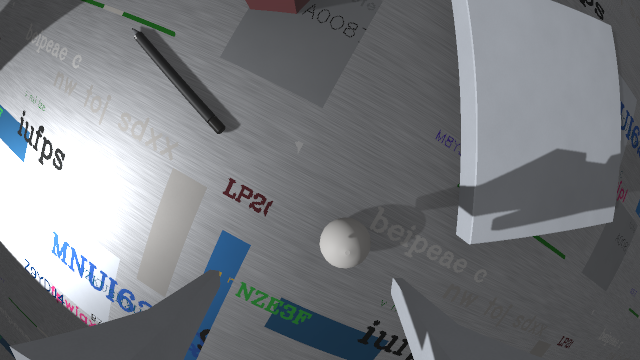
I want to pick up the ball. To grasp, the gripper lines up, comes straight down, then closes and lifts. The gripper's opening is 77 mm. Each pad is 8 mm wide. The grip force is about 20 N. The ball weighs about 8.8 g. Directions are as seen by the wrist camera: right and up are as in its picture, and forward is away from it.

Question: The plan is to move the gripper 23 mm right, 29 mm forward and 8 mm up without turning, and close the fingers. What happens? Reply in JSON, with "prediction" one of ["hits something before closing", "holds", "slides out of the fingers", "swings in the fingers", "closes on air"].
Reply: {"prediction": "closes on air"}

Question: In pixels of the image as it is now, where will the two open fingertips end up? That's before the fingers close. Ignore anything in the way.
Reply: [278, 248] and [421, 251]
